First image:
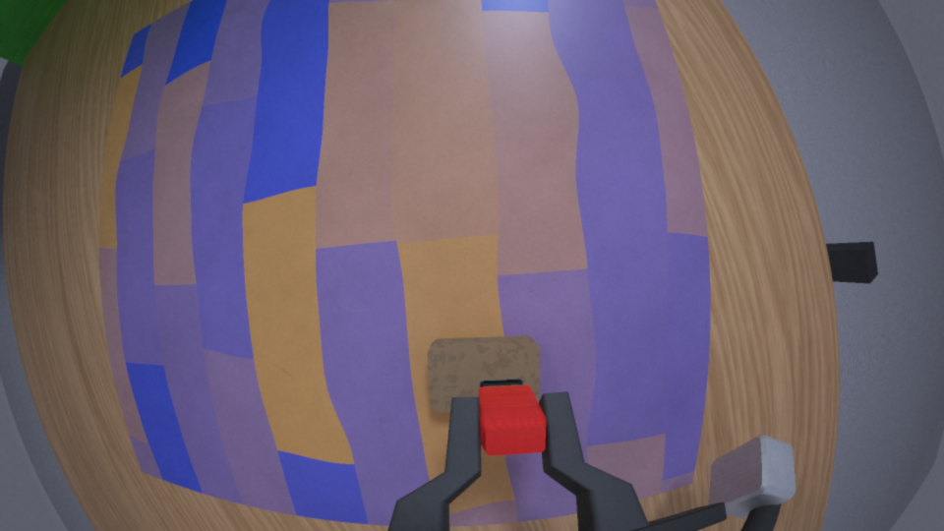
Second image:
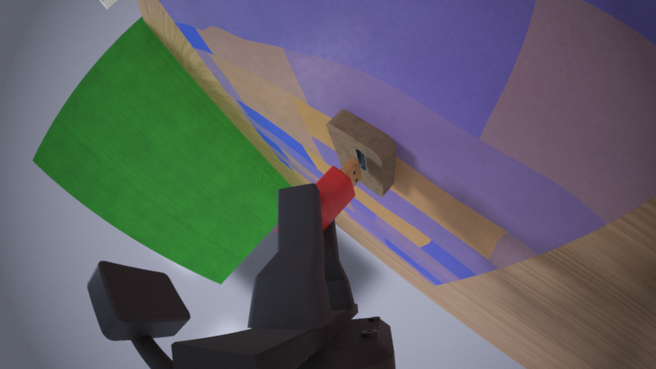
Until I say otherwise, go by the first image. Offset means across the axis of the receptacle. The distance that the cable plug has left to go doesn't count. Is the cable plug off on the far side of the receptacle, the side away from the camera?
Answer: Yes

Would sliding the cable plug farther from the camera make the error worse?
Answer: Yes
